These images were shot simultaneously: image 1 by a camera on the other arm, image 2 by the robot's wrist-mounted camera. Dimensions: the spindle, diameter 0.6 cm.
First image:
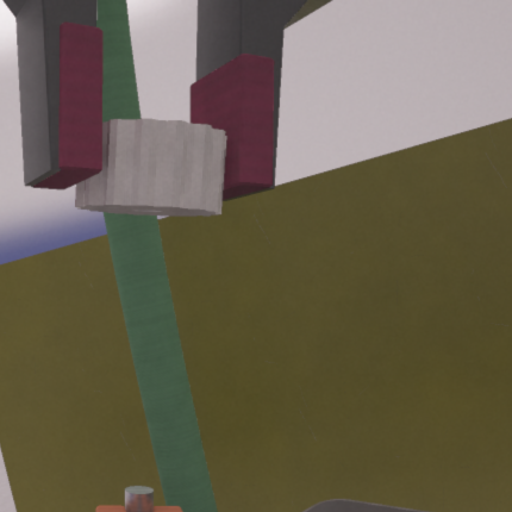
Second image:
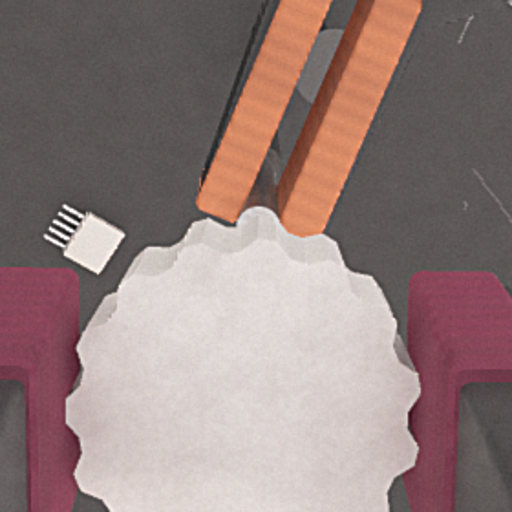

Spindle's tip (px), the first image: (139, 489)
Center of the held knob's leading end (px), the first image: (147, 210)
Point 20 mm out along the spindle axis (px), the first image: (140, 395)
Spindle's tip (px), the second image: (258, 227)
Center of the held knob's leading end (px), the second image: (245, 371)
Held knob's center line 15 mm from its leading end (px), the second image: (243, 412)
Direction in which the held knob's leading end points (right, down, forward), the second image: [-0.02, -0.09, 1.00]
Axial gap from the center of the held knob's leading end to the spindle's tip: 5.90 cm
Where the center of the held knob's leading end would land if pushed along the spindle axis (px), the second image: (246, 231)
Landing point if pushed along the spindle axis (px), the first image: (145, 488)
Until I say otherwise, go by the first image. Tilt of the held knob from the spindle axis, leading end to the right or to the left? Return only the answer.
Left
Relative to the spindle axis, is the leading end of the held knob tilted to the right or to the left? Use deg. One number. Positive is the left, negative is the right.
3
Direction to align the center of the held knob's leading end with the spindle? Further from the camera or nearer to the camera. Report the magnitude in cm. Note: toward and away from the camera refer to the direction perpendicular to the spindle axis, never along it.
Nearer, 0.12 cm
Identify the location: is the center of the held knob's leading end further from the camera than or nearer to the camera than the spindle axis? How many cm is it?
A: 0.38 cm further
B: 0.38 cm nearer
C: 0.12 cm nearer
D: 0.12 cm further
D
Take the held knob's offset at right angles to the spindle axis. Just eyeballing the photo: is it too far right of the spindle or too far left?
It's too far right.
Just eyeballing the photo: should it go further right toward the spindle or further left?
It should go further left.
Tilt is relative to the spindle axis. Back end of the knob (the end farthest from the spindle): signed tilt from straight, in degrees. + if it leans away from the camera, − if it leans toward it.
-4°
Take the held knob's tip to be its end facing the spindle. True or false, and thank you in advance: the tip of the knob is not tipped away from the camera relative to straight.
False
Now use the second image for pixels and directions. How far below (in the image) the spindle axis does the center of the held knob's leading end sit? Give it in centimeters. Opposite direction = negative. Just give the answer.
0.05
